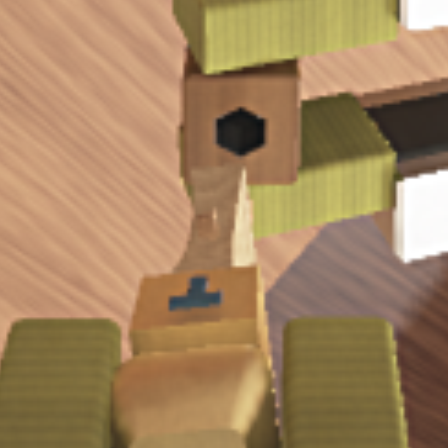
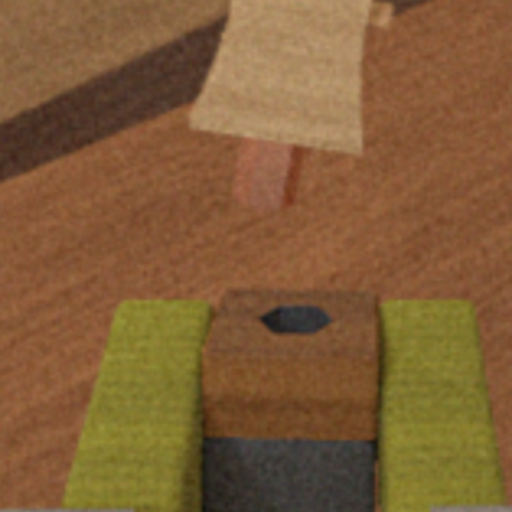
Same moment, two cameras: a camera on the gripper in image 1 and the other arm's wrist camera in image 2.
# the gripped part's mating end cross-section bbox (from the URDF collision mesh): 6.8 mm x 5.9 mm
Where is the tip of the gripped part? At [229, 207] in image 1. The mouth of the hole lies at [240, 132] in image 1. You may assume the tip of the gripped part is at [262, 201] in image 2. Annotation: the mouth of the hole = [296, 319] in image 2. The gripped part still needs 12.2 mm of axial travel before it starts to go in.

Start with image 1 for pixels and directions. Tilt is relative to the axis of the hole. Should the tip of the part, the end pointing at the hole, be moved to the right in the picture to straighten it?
No

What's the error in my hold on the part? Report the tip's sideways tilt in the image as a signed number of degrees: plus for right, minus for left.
2°

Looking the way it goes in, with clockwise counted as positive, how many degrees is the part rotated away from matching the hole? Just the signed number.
-7

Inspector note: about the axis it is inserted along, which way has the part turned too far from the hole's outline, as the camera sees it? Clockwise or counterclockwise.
counterclockwise

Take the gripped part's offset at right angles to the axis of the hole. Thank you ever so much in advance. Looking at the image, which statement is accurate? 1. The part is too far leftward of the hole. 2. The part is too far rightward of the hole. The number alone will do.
1

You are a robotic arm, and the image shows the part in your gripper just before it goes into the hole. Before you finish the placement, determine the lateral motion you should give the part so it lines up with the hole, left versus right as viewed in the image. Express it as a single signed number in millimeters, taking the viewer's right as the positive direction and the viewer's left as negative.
+1 mm

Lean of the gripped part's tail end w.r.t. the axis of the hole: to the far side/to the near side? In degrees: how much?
10 degrees to the near side

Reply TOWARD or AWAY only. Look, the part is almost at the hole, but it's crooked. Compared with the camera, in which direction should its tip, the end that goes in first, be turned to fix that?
TOWARD

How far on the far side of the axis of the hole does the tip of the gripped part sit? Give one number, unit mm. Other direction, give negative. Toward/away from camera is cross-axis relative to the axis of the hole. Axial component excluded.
4

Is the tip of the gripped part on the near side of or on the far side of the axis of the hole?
far side
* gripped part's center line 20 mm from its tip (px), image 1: [219, 285]
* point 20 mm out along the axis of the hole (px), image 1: [237, 219]
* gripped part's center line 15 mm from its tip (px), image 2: [288, 63]
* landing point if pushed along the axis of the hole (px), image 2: [261, 313]
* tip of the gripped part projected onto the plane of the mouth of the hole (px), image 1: [231, 156]
